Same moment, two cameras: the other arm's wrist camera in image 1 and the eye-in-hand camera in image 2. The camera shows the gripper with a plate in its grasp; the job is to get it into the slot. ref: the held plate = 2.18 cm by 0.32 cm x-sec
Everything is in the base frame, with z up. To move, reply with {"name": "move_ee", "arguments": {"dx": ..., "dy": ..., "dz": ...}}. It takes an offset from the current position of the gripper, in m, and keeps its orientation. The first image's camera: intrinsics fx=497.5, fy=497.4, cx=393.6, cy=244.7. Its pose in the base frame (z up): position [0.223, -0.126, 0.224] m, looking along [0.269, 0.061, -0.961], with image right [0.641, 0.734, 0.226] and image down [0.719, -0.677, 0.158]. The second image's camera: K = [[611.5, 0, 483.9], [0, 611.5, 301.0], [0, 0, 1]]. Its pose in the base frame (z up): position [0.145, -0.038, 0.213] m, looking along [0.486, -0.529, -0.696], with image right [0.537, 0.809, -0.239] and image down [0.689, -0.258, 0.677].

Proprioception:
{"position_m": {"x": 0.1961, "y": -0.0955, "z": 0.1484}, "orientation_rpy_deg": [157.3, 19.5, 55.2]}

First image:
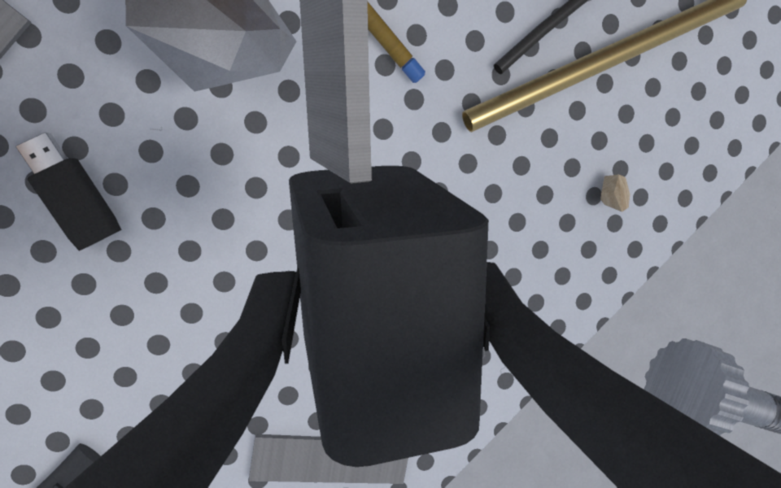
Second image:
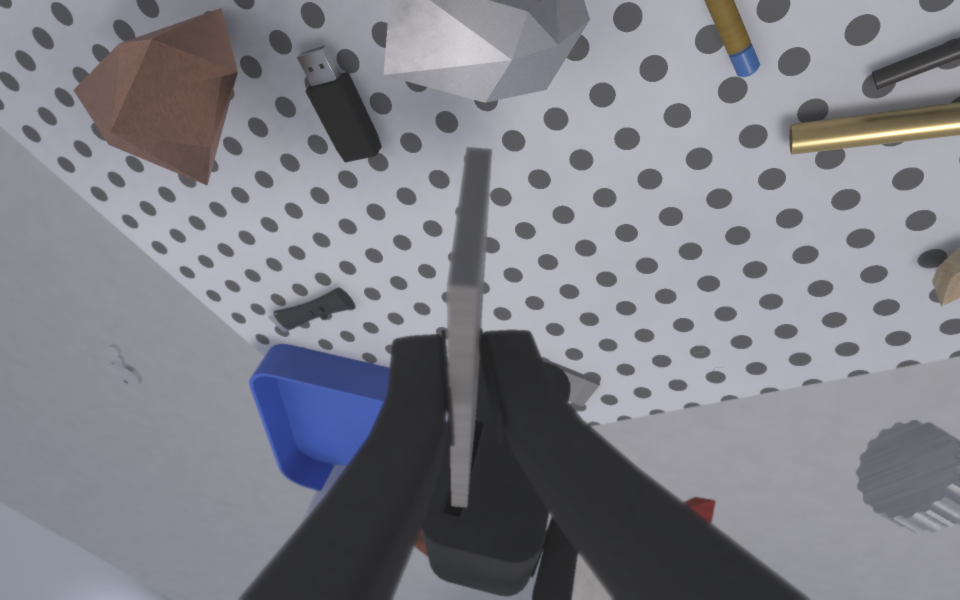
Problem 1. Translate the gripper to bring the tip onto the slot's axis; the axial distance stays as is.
{"name": "move_ee", "arguments": {"dx": 0.0000, "dy": 0.0000, "dz": -0.0002}}
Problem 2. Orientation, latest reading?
[157.3, 19.5, 55.2]
